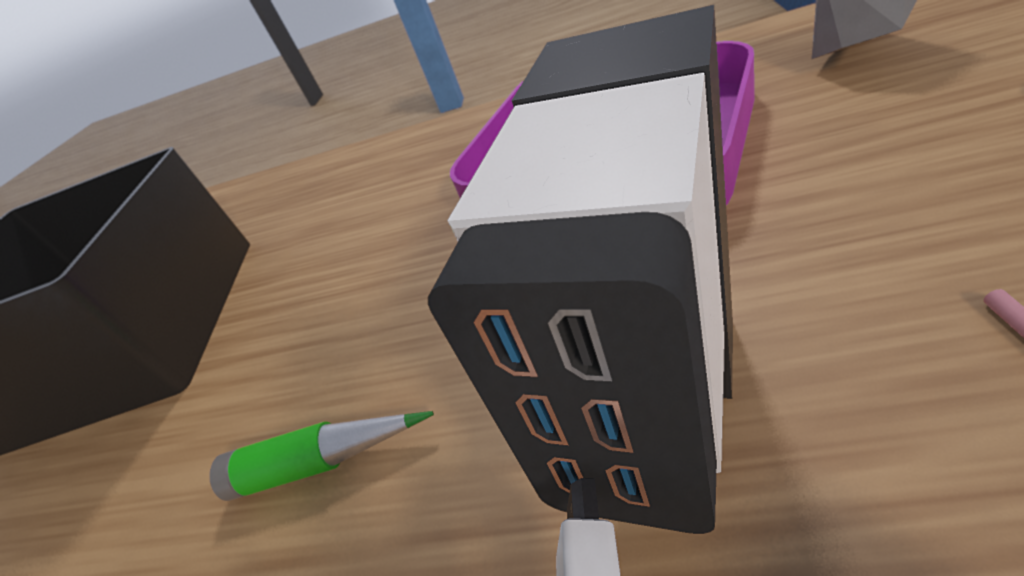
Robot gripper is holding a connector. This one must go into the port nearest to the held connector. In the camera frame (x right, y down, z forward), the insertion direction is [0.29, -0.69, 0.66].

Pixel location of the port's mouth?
(568, 477)
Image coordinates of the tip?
(579, 496)
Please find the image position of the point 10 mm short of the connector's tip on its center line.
(583, 545)
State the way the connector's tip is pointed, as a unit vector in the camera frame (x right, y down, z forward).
[0.03, -0.59, 0.80]
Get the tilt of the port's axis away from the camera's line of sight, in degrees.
66
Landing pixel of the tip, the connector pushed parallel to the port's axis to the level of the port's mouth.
(583, 478)
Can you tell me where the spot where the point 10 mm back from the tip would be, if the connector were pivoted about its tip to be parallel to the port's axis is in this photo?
(569, 546)
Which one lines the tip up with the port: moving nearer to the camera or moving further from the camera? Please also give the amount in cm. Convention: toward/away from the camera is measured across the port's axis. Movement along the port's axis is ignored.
0.2 cm further
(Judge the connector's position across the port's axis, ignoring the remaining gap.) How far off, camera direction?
2 mm too close to the camera.
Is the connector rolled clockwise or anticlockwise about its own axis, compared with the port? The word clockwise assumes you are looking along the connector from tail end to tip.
clockwise
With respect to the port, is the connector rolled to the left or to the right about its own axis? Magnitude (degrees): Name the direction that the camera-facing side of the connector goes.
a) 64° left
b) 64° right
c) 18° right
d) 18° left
c
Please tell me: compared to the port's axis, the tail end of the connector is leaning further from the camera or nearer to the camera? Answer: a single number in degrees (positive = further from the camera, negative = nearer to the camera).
-10
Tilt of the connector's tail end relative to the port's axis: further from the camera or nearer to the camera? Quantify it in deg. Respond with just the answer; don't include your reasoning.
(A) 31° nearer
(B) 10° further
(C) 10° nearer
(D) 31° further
C
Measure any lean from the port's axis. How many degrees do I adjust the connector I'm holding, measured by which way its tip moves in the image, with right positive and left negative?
15°
